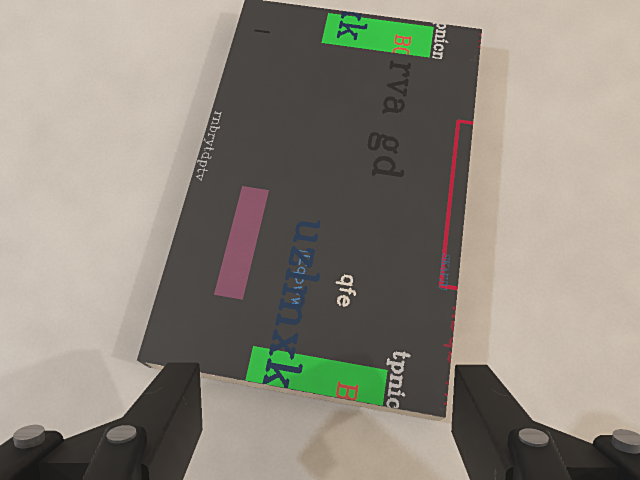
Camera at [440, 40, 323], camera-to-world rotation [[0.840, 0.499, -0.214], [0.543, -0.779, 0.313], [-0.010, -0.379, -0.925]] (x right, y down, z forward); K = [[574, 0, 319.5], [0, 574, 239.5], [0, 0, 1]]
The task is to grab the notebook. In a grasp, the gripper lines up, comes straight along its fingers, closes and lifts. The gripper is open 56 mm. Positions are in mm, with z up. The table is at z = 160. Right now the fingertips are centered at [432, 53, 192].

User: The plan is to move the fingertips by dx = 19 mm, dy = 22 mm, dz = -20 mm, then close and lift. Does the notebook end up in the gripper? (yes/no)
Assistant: no
